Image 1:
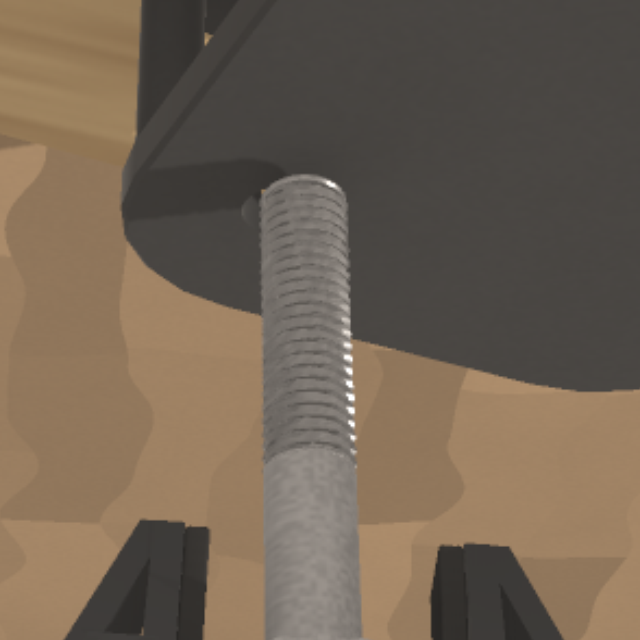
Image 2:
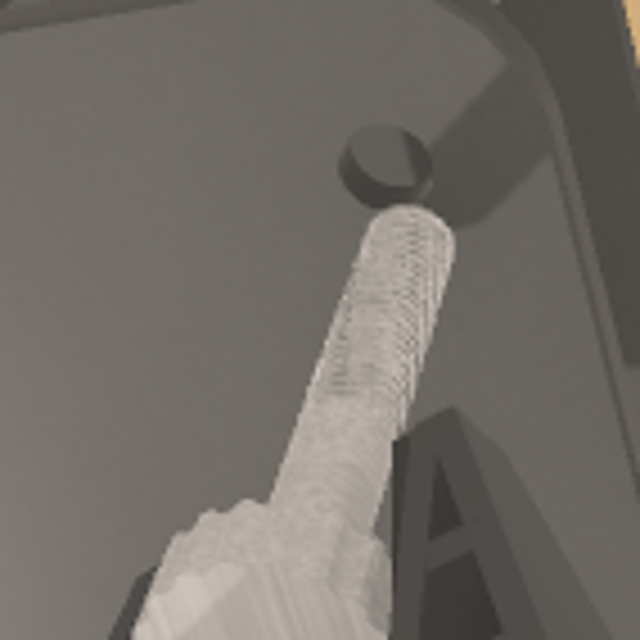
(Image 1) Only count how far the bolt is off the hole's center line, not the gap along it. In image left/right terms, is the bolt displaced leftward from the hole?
No

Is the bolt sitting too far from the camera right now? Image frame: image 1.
No

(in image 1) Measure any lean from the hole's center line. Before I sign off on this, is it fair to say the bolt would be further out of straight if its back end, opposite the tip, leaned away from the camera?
No
